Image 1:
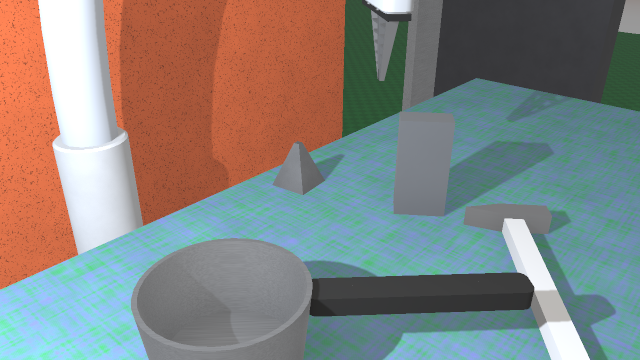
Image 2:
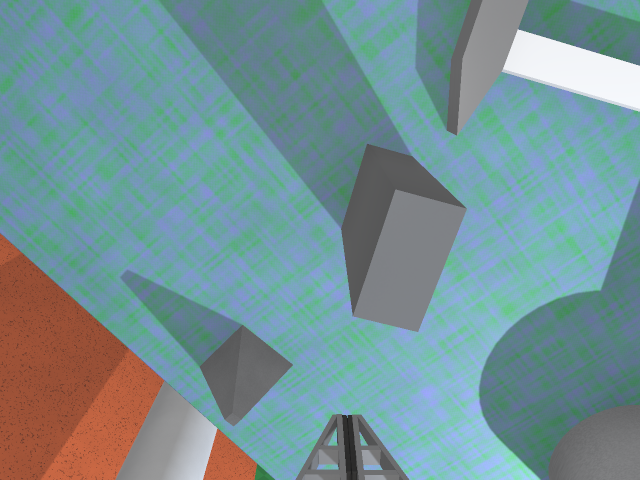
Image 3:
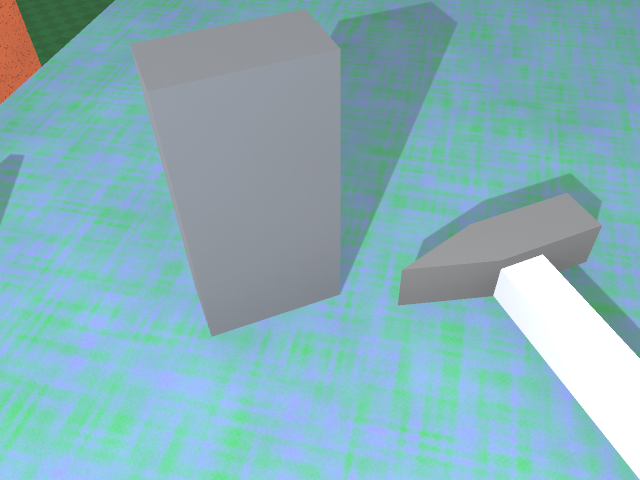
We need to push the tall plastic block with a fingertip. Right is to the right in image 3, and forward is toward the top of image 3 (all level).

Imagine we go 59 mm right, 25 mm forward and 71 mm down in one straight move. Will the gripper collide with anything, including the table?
Yes
